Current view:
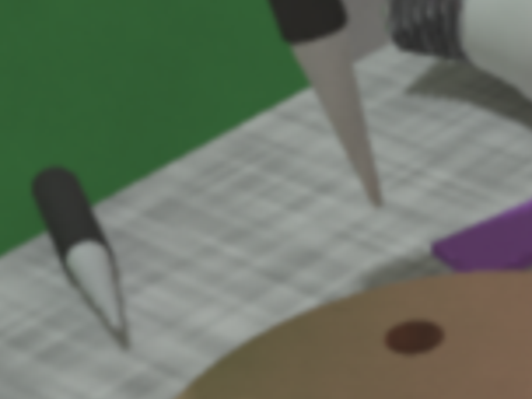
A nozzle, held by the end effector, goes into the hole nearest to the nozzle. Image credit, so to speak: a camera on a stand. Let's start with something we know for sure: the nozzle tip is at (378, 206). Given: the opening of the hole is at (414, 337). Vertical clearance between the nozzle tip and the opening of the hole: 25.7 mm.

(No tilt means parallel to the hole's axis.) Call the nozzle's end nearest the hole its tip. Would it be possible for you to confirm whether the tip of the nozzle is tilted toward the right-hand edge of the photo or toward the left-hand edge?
It is tilted toward the right-hand edge.
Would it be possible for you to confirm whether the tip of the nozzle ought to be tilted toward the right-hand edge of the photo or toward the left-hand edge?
It ought to be tilted toward the left-hand edge.
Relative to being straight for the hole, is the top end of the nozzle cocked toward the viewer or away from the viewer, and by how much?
Away from the viewer, 14.9°
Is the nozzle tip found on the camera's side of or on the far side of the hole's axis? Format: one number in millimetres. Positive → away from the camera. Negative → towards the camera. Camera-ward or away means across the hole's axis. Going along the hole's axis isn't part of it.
7.4
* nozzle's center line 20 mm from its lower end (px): (342, 104)
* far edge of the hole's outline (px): (411, 320)
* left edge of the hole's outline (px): (383, 341)
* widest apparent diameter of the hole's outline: 61 px
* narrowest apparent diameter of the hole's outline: 34 px
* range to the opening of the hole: 36.4 cm
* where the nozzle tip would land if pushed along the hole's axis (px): (397, 318)
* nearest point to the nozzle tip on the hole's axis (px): (395, 224)
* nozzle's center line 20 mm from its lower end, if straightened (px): (362, 110)
